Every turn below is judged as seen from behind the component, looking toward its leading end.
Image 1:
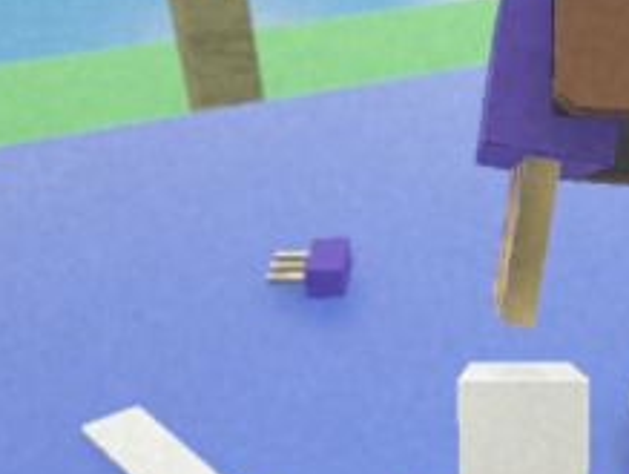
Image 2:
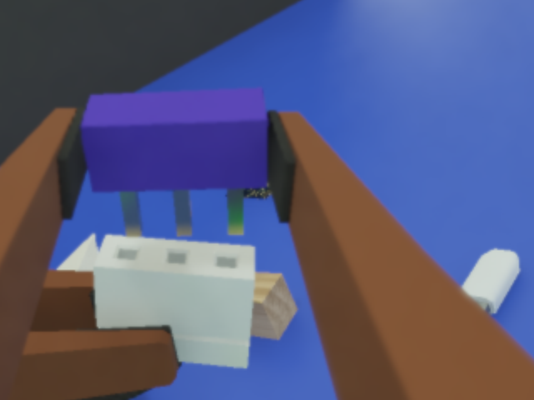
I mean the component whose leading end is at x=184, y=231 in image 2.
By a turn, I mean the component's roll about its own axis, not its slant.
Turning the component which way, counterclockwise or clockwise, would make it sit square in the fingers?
counterclockwise
